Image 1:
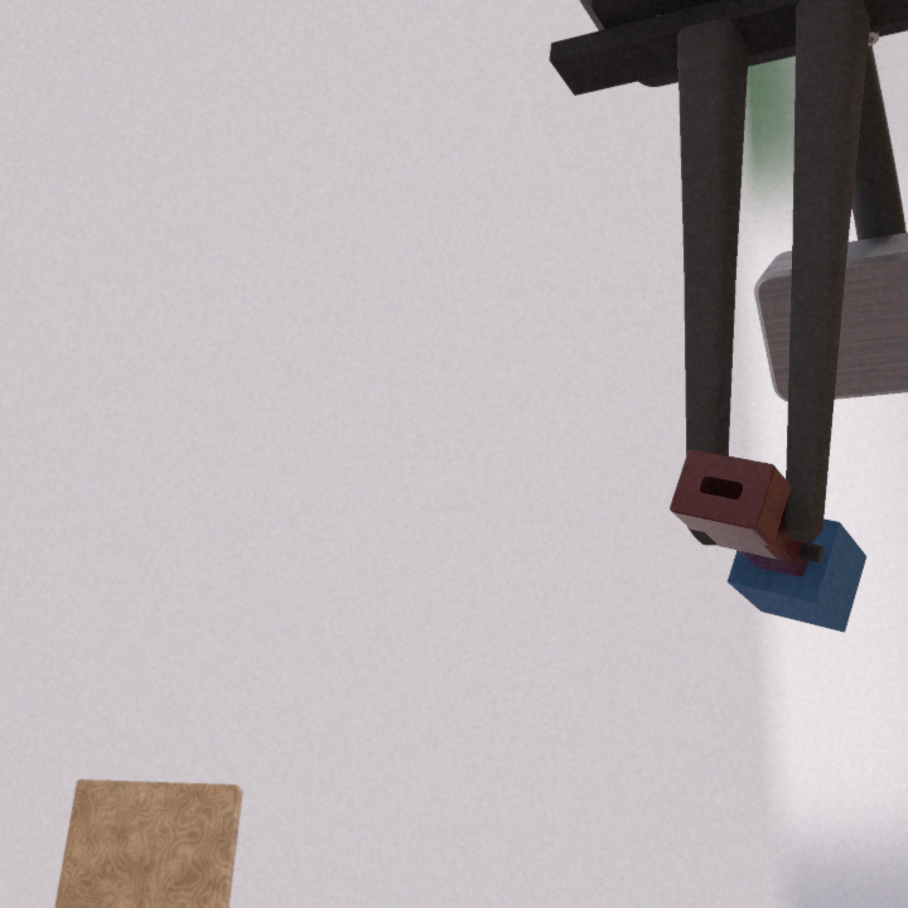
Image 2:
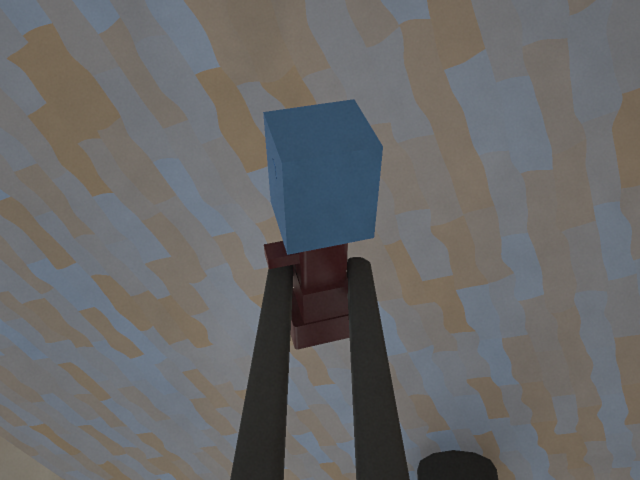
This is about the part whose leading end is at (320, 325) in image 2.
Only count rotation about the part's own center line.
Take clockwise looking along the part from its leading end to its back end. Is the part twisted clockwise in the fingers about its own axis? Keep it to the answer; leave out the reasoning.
yes
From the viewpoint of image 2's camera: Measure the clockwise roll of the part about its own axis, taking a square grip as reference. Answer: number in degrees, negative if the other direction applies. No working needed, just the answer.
-15
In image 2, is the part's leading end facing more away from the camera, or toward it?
away
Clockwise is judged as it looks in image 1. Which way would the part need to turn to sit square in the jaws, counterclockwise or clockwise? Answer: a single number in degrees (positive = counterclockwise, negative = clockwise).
15
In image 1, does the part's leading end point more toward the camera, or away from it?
toward
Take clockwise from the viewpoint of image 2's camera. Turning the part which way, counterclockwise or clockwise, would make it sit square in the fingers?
clockwise
